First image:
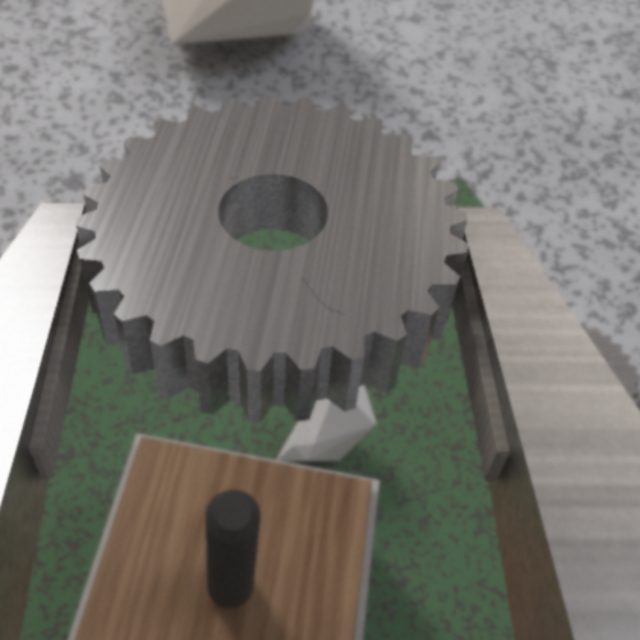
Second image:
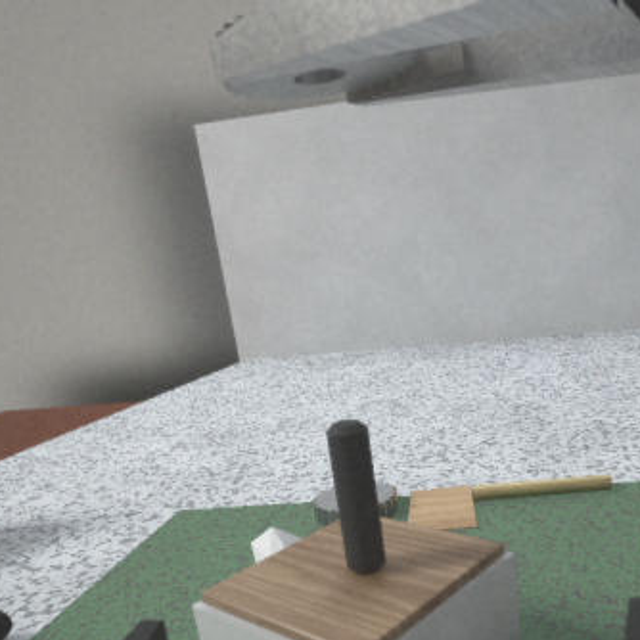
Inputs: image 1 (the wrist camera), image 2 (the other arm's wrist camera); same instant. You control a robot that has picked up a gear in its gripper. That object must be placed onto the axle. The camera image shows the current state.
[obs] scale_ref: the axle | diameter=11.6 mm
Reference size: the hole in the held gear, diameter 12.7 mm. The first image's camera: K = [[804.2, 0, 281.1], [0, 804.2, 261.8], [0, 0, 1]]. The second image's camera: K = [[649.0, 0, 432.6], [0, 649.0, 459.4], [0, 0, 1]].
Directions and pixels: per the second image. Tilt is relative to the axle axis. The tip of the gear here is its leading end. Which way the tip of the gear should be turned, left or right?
It should be turned to the left.

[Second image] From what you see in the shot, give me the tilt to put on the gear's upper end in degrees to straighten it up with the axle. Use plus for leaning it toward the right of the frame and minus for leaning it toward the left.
3°

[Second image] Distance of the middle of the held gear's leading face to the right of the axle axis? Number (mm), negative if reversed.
5.8

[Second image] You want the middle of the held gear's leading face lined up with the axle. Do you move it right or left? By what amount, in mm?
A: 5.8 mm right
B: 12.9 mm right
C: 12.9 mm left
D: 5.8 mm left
D
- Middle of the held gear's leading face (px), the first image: (272, 265)
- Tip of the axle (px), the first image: (233, 511)
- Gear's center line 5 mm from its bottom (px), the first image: (272, 237)
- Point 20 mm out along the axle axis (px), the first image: (234, 467)
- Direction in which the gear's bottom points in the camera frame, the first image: [-0.02, 0.68, 0.74]
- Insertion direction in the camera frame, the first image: [-0.06, 0.65, 0.76]
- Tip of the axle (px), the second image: (346, 423)
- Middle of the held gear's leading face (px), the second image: (320, 77)
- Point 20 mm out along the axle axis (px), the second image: (335, 350)
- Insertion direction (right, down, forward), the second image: [0.10, 0.95, 0.31]
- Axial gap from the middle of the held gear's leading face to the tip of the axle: 83.7 mm
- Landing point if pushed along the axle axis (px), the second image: (366, 419)
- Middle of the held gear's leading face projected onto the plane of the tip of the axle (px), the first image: (250, 533)
